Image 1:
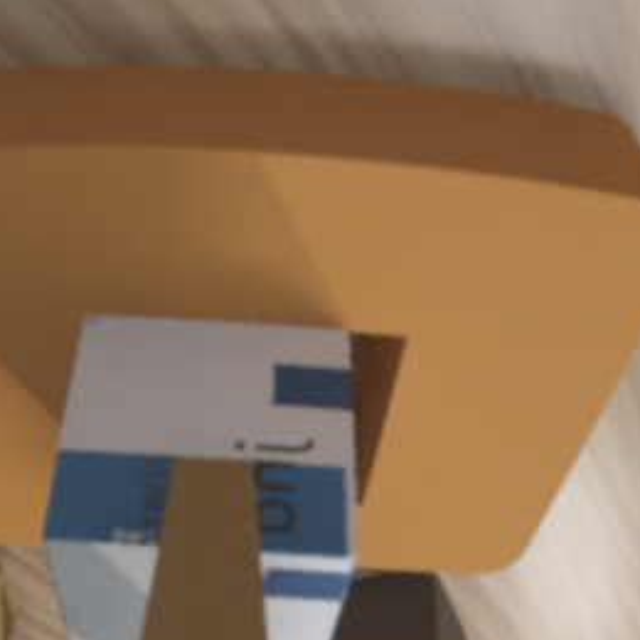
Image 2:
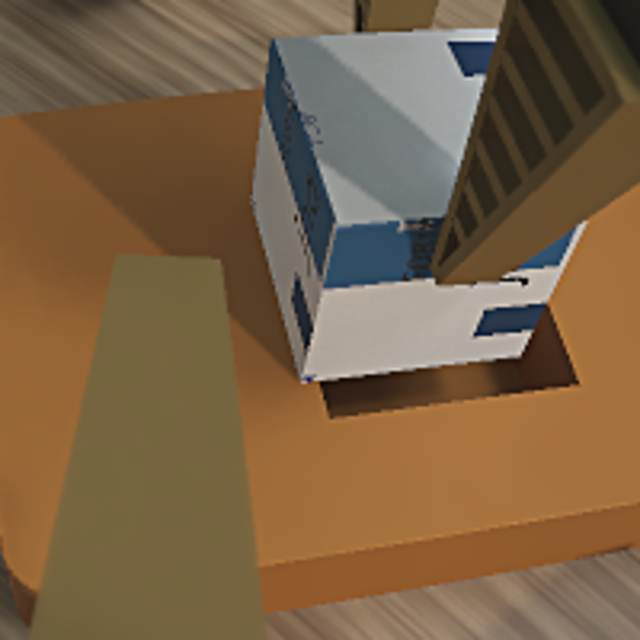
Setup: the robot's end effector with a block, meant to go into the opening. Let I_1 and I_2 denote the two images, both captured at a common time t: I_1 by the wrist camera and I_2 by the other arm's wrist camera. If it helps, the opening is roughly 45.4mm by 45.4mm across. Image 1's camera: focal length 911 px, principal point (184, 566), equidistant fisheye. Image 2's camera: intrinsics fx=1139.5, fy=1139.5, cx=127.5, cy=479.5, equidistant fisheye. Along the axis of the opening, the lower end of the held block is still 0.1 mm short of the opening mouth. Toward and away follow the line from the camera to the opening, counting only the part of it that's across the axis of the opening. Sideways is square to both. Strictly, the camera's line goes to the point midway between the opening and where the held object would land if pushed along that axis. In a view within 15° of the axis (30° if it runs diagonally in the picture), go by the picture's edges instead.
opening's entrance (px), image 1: (249, 421)
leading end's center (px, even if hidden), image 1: (213, 404)
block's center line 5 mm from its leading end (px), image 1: (211, 428)
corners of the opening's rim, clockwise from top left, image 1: (105, 317), (407, 336), (363, 505), (123, 490)
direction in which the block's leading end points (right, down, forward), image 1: [0.08, -0.86, 0.50]
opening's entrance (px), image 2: (421, 290)
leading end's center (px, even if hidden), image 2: (382, 276)
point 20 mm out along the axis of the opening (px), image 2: (446, 217)
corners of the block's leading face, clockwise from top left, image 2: (253, 204), (450, 186), (516, 355), (302, 381)
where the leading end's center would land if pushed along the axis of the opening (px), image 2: (382, 277)
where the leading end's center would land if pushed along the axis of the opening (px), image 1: (213, 404)
